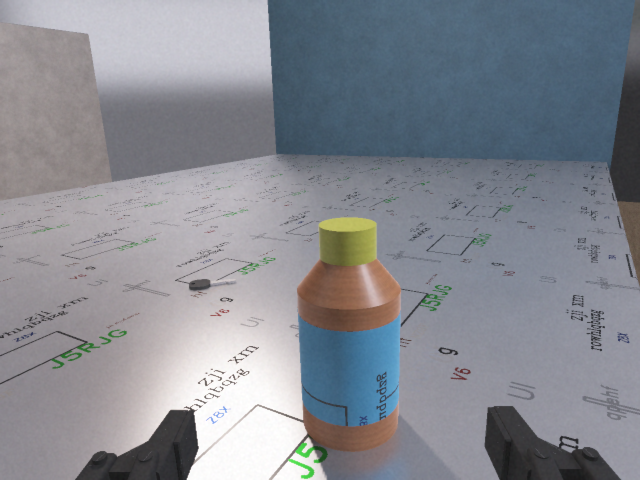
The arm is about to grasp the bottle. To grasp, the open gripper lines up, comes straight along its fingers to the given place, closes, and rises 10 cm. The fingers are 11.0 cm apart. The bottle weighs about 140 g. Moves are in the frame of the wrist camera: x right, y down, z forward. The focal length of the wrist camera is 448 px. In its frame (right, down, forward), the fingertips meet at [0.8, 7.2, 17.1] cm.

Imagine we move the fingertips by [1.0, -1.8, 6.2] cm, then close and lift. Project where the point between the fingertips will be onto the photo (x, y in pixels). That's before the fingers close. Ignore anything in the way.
[353, 344]

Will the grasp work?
Yes.
